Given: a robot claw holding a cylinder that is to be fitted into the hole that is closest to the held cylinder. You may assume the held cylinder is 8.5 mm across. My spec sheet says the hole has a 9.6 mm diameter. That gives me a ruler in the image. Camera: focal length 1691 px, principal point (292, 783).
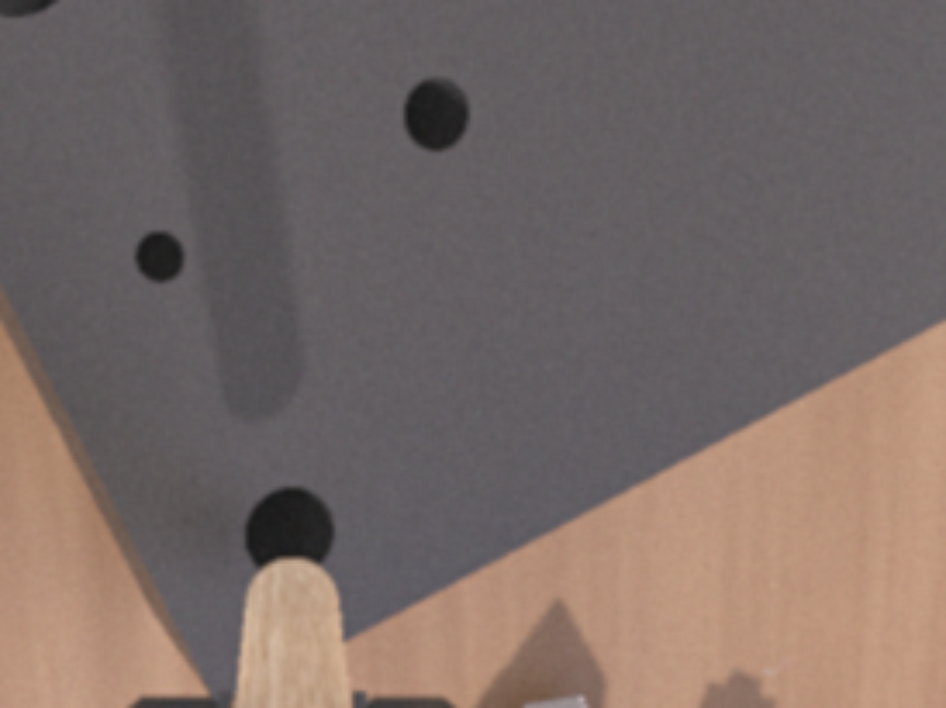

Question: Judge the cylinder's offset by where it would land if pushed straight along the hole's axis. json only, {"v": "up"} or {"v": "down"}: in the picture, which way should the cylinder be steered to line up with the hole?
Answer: {"v": "up"}

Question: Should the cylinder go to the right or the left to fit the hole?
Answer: It should go to the right.

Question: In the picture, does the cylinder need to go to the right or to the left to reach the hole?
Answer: It needs to go to the right.

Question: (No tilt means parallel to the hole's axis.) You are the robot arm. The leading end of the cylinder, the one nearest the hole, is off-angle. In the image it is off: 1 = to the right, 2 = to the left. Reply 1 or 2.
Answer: 1

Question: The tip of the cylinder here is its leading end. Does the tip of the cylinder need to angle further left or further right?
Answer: Further left

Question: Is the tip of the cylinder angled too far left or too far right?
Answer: Too far right
